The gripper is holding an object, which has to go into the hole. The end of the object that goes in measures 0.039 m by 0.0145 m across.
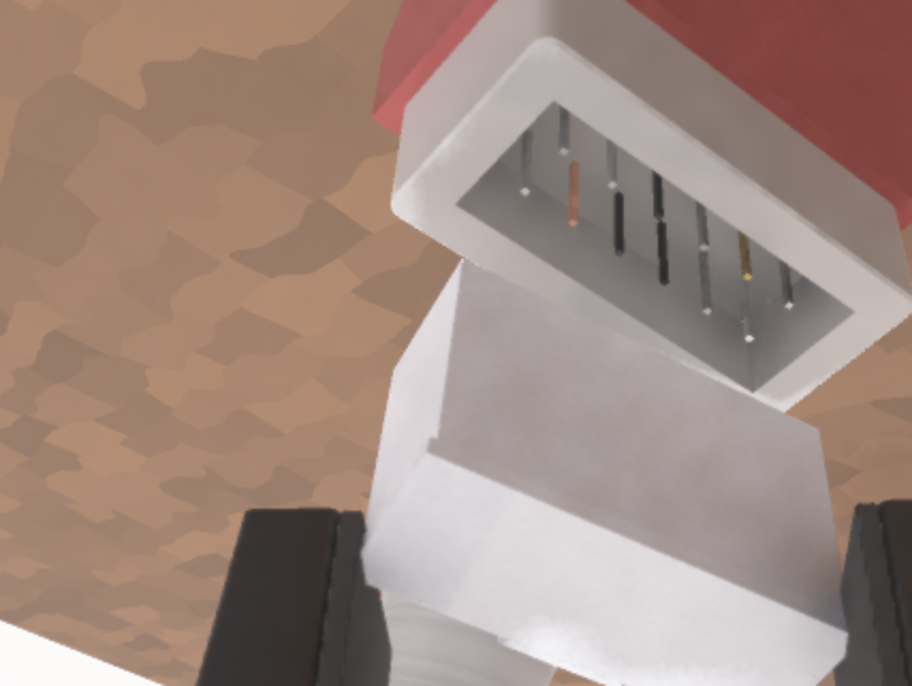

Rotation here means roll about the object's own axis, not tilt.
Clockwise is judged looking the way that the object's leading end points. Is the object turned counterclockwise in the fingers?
no
